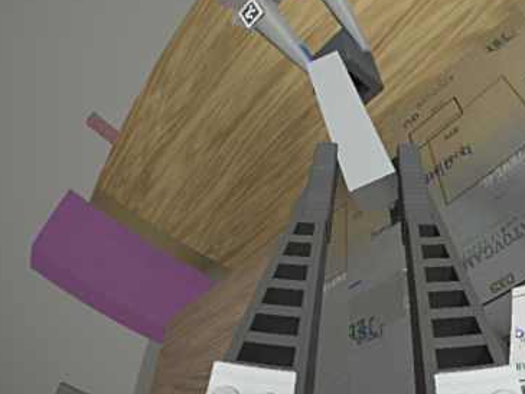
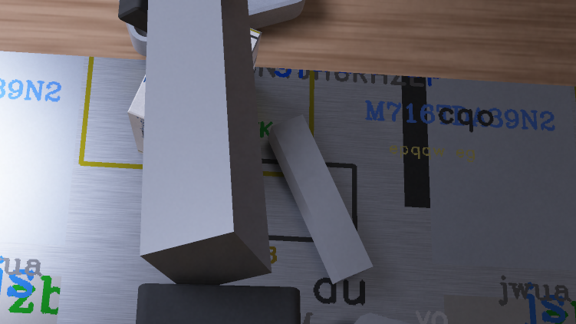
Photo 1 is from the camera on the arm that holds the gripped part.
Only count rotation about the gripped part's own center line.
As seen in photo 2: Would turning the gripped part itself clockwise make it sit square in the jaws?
No
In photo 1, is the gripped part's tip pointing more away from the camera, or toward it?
Away
